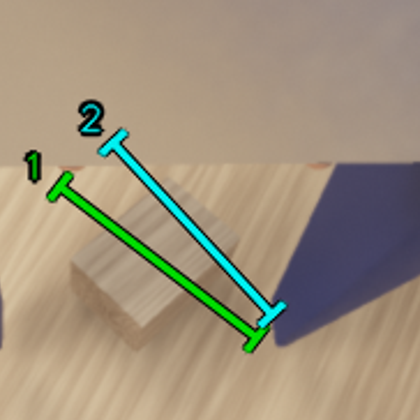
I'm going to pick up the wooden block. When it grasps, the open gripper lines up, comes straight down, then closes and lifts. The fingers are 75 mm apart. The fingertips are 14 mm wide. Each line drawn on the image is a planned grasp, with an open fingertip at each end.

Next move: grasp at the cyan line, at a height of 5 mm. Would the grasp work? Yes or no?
Yes
